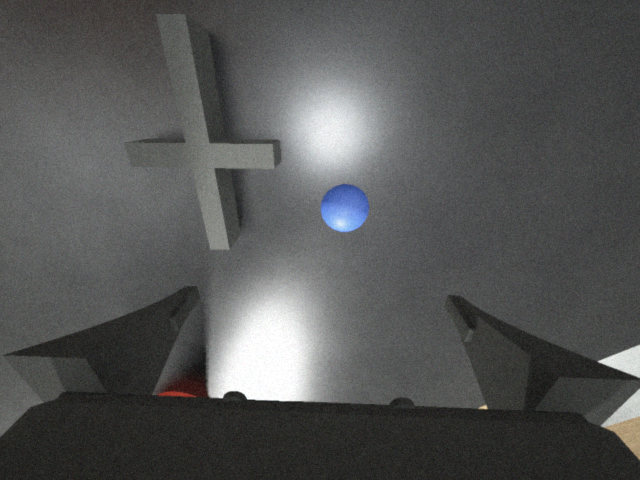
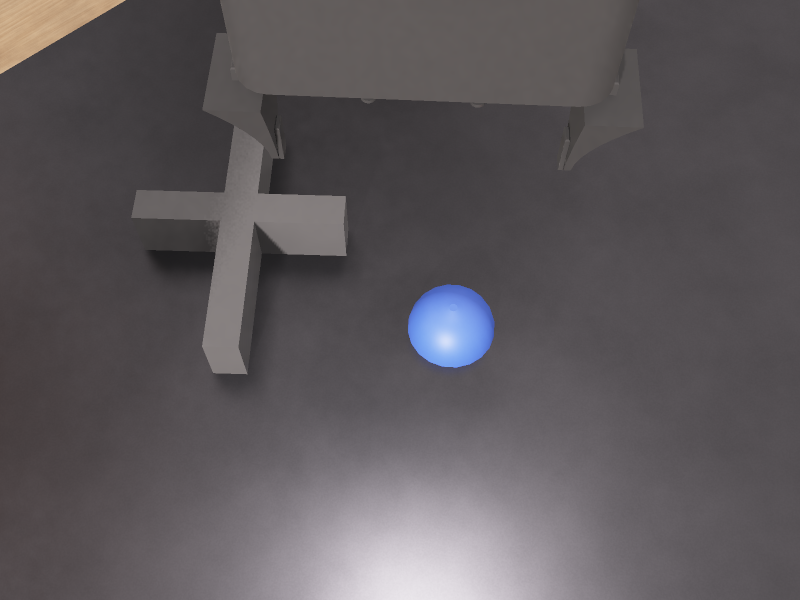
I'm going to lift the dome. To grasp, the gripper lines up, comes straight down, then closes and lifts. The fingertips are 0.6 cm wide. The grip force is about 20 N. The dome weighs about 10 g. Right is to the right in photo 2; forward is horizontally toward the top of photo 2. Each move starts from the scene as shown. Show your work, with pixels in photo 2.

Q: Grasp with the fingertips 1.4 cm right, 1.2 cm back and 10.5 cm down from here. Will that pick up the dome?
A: Open fingertips: (339, 316) and (556, 325)
Their height above the table: 1.6 cm
Way in: clear.
The fingers overlap it by 0.4 cm from their tips.
They meet a corner or a slope.
That's too steep for friction to hold.
Answer: No

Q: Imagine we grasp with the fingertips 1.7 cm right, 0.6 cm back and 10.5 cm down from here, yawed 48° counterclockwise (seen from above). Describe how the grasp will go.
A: Open fingertips: (375, 377) and (524, 243)
Their height above the table: 1.6 cm
Way in: clear.
The fingers overlap it by 0.4 cm from their tips.
They meet a corner or a slope.
That's too steep for friction to hold.
Answer: It slips out of the fingers as they lift.
